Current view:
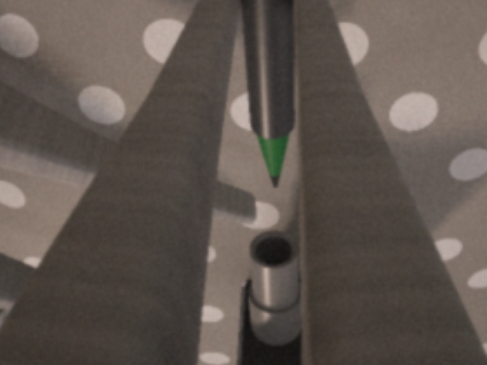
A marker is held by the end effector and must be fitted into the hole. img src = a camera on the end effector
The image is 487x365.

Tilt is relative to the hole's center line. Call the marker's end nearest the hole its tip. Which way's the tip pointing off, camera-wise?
Away from the camera.
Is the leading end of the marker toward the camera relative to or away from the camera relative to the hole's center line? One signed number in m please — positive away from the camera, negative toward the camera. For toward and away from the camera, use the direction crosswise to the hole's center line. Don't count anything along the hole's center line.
-0.002
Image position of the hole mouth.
[273, 249]
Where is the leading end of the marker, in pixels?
[275, 186]
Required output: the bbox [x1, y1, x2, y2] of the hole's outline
[255, 235, 292, 263]
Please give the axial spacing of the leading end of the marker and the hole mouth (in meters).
0.038 m
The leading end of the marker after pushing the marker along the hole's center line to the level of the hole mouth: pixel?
[277, 252]
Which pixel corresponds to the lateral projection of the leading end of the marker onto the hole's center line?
[271, 182]
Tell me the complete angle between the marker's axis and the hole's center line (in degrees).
6°
